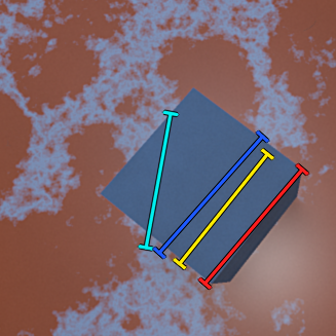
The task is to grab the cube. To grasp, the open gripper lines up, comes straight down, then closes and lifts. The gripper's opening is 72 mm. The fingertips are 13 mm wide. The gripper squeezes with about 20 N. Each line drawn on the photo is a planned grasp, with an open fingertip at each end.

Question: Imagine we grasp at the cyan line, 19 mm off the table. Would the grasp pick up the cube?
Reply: No
